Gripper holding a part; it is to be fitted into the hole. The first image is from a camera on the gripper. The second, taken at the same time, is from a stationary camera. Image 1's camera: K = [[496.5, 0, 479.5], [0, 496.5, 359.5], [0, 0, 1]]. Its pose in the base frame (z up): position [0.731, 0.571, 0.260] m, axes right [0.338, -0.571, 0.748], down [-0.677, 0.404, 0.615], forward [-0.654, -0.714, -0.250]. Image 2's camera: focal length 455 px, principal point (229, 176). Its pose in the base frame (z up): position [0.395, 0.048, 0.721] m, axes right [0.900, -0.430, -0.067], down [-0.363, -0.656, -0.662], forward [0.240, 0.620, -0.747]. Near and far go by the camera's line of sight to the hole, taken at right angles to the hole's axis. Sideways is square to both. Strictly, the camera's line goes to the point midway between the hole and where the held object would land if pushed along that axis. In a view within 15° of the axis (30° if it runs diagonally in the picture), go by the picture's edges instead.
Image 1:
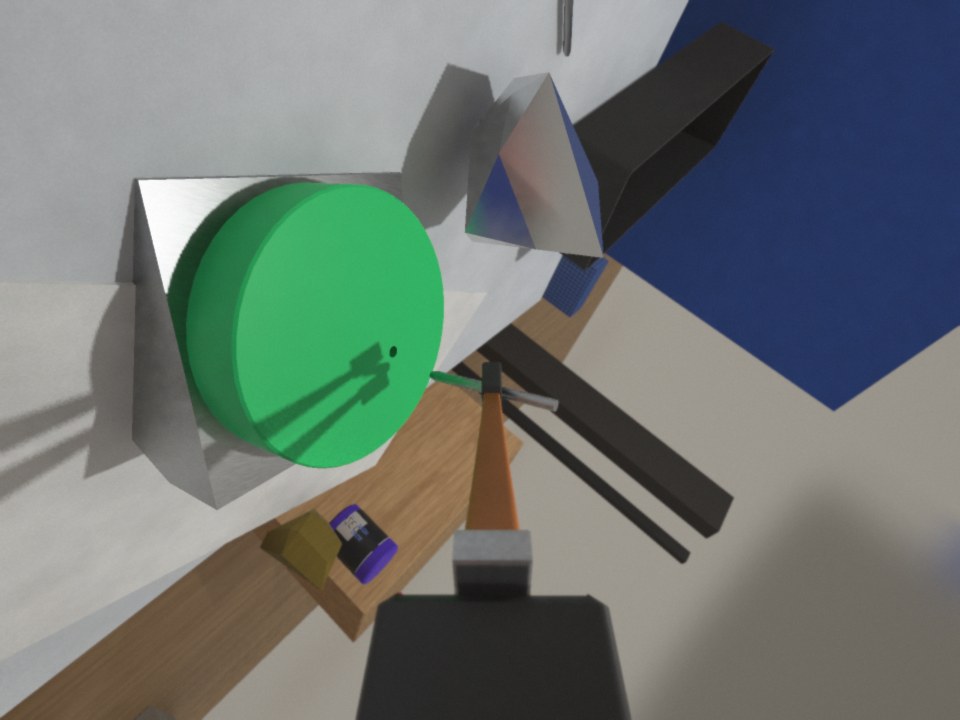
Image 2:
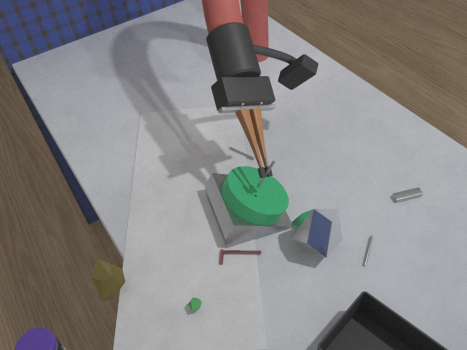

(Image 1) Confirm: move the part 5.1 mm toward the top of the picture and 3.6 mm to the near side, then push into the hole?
Yes. It's already straight, so go ahead.
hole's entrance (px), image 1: (393, 351)
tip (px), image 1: (431, 374)
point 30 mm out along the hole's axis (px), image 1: (453, 366)
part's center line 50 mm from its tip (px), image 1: (547, 403)
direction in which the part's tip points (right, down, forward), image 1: [-0.86, -0.19, 0.47]
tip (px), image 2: (257, 187)
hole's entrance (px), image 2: (255, 195)
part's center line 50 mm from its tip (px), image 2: (272, 163)
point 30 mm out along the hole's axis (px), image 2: (264, 181)
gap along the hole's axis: 18.9 mm
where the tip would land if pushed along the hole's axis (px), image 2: (252, 195)
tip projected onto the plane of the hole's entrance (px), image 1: (395, 365)
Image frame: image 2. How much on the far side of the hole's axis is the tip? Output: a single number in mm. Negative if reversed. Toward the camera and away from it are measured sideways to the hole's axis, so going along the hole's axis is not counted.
-4.8
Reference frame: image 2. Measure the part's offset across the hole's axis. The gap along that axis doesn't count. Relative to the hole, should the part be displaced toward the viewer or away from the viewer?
Away from the viewer
